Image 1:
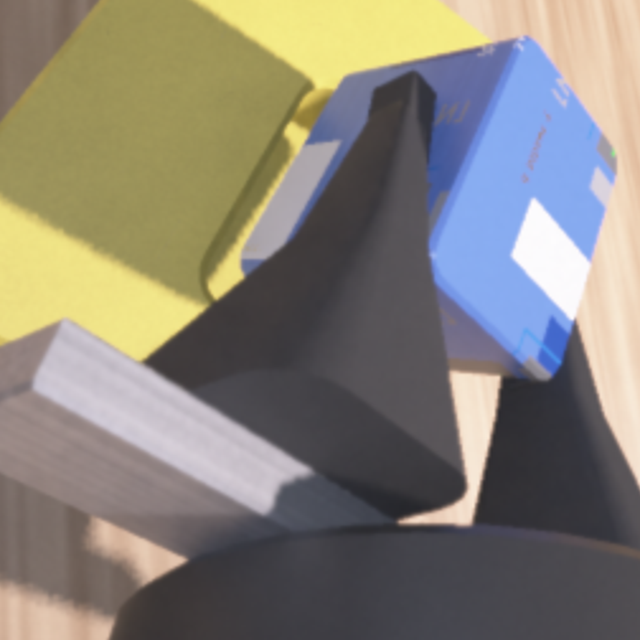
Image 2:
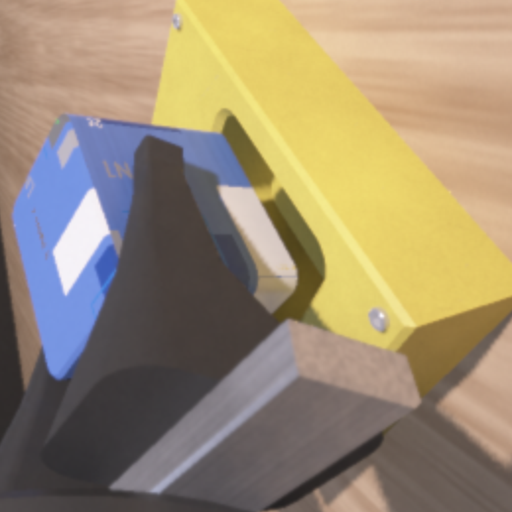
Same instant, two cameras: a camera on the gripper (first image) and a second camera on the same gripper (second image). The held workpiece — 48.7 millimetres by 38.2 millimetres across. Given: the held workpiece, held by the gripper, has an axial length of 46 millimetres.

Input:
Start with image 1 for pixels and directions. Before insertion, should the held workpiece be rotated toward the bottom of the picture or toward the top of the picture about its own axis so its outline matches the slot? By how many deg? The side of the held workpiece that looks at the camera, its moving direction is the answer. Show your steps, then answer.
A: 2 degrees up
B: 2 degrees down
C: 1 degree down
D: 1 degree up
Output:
Across its leading end, its midline runs from [302, 319] to [401, 125]
Matched to the slot, that would run from [305, 322] to [398, 122]
So it's rolled about 2° toward the top of the picture
So: B

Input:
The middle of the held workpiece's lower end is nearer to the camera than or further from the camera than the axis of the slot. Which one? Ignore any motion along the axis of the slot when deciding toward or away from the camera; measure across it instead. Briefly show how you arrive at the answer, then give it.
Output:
Image 1: leading end at [355, 214], slot at [347, 223]
Image 2: leading end at [219, 244], slot at [247, 230]
Let g be the gap along the axis, d the offset away from image 1's camera, and s the offset downward in image 1
s ≈ -1.1 mm
In image 1 it looks 2.1 mm out along the axis: 0.46 g + 0.89 d + 0.01 s = 2.1
In image 2 it looks 7.9 mm out along the axis: 0.89 g - 0.06 d - 0.46 s = 7.9
Solving: g = 8.2 mm, d = -1.9 mm
So: Nearer

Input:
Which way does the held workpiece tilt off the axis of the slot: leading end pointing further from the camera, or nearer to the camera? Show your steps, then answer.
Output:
Leading end at [355, 214]
30 mm back along its center line: [470, 206]
If it were straight, that would be at [433, 182]
The difference has a component of 30.2 px further from the camera
At about 4.67 px/mm, that's 30.2 / 4.67 = 6.5 mm
Its tail end leans asin(6.5 / 30) = 13° that way, so its leading end points nearer to the camera
So: Nearer

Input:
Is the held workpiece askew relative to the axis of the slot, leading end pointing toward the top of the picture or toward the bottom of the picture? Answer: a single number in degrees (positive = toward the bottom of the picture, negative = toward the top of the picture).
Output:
-13
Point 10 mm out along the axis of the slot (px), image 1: [369, 214]
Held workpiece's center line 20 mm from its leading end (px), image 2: [154, 243]
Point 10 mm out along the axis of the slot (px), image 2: [213, 238]
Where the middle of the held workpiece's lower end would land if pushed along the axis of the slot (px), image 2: [247, 237]
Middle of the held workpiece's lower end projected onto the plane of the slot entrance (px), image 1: [338, 221]

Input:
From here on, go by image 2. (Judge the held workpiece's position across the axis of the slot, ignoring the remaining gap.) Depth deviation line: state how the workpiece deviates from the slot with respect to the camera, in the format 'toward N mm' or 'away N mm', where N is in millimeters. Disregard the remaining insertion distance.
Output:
away 1.3 mm

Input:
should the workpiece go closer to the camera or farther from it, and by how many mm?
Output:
closer to the camera, 1.3 mm
